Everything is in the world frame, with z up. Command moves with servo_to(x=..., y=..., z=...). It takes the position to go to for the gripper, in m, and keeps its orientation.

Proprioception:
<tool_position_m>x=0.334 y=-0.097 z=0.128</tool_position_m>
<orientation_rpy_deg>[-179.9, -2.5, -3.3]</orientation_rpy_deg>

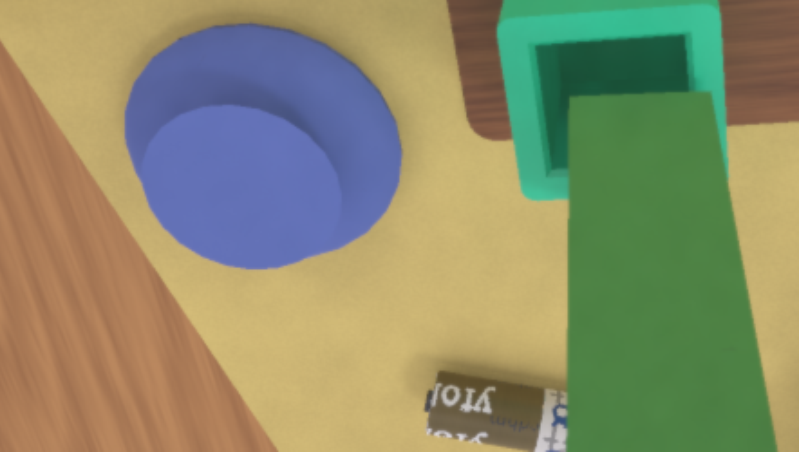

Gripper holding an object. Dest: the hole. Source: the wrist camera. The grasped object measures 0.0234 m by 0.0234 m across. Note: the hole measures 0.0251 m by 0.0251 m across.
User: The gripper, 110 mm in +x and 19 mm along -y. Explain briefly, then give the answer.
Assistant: Now at x=0.334 y=-0.097 z=0.128
Move by x=0.110 y=-0.019 z=0.000
x: 0.334 + 0.110 = 0.444
y: -0.097 - 0.019 = -0.116
z: 0.128 + 0.000 = 0.128
Answer: servo_to(x=0.444, y=-0.116, z=0.128)
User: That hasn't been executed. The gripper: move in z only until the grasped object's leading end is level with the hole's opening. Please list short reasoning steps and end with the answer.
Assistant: Now at x=0.334 y=-0.097 z=0.128
Move by x=0.000 y=0.000 z=-0.003
x: 0.334 + 0.000 = 0.334
y: -0.097 + 0.000 = -0.097
z: 0.128 - 0.003 = 0.125
Answer: servo_to(x=0.334, y=-0.097, z=0.125)
